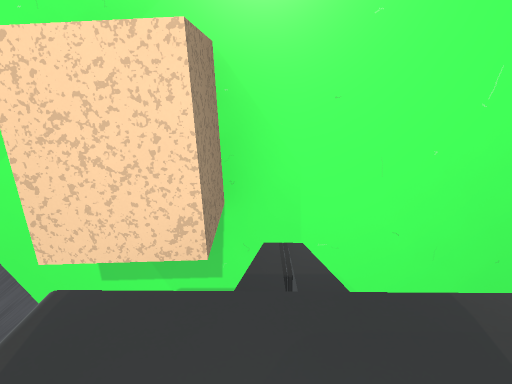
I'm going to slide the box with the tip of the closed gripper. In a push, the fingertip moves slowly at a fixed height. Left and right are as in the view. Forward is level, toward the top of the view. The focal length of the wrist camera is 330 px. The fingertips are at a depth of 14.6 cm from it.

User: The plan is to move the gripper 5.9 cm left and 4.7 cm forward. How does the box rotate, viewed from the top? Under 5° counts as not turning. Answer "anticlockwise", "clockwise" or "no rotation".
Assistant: clockwise

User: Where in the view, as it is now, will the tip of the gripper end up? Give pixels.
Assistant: (139, 144)
